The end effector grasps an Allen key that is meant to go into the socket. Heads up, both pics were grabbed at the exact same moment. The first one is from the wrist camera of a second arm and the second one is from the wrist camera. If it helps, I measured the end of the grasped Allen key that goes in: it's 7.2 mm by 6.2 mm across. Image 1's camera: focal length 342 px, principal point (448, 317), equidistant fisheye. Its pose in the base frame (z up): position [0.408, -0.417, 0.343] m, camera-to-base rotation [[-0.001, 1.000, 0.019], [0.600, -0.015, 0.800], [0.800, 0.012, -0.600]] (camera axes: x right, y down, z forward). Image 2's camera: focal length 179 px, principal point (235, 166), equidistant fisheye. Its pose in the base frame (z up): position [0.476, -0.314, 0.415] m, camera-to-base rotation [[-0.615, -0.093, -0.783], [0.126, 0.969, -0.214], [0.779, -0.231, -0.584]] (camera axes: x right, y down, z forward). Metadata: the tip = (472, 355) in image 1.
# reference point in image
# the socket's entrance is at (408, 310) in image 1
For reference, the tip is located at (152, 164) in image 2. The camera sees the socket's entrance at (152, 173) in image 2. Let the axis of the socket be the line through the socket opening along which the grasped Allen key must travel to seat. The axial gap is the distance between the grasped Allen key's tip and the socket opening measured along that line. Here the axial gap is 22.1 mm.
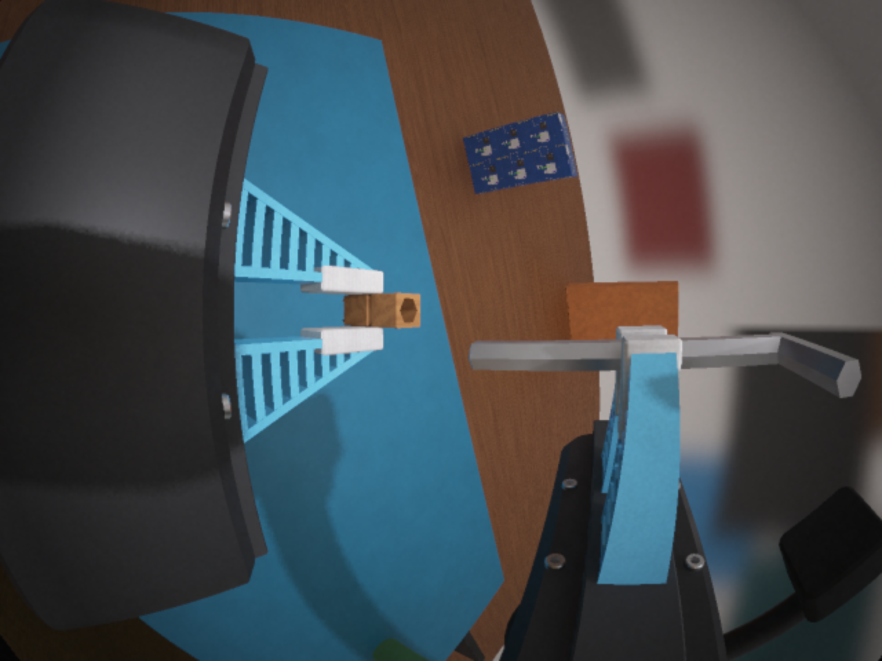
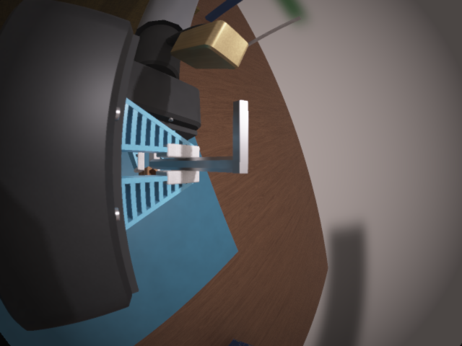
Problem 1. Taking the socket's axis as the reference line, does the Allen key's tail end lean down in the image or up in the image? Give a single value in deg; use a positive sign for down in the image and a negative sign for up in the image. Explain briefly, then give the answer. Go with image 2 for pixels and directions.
Tip at (152, 164)
50 mm back along its center line: (197, 164)
If it were straight, that would be at (195, 147)
The difference has a component of 16.6 px down in the image
At about 1.95 px/mm, that's 16.6 / 1.95 = 8.5 mm
Its tail end leans asin(8.5 / 50) = 10° that way, so its tip points up in the image
So: 10

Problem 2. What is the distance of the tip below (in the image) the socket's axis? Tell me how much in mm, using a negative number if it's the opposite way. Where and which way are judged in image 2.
-6.6

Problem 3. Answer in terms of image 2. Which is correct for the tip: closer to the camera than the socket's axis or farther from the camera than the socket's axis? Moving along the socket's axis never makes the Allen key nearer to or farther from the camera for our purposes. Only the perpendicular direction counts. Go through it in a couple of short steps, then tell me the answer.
Image 2: tip at (152, 164), socket at (152, 173)
Image 1: tip at (472, 355), socket at (408, 310)
Let g be the gap along the axis, d the offset away from image 2's camera, and s the offset downward in image 2
s ≈ -6.6 mm
In image 2 it looks 1.9 mm out along the axis: 0.45 g + 0.89 d + 0.04 s = 1.9
In image 1 it looks 15.3 mm out along the axis: 0.77 g - 0.24 d + 0.59 s = 15.3
Solving: g = 22.2 mm, d = -8.8 mm
So: Closer

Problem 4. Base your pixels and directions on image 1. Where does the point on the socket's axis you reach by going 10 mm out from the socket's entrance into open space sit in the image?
(438, 310)

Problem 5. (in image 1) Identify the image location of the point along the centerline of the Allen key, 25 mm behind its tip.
(579, 355)

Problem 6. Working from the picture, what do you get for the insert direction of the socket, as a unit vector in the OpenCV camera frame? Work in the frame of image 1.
[-0.84, -0.02, 0.54]

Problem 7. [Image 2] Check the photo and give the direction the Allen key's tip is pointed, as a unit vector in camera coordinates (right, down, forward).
[-0.81, -0.01, 0.59]

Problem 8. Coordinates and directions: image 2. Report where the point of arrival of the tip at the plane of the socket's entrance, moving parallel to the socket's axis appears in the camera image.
(141, 168)

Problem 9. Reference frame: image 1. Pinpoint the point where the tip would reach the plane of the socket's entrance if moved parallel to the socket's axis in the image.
(402, 349)
